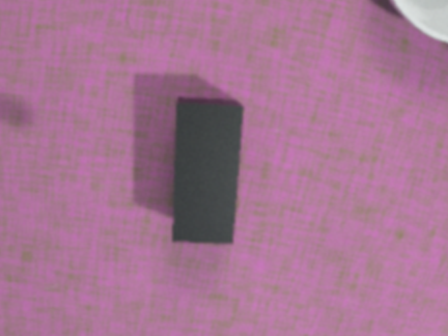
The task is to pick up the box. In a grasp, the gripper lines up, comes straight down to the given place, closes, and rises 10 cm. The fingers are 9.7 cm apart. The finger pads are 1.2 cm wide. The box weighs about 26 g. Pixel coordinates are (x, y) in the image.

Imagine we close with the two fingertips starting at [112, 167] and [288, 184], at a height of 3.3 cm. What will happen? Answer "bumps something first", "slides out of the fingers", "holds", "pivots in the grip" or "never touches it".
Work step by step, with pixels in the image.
Way in: clear.
The fingers overlap it by 0.6 cm from their tips.
Width at the pads: 3.4 cm
Once gripped, the pads press on it head-on.
Weight: about 26 g
Center of mass: [205, 167], 0.1 cm horizontally from the middle of where it's gripped
The pads can hold that.
Answer: holds
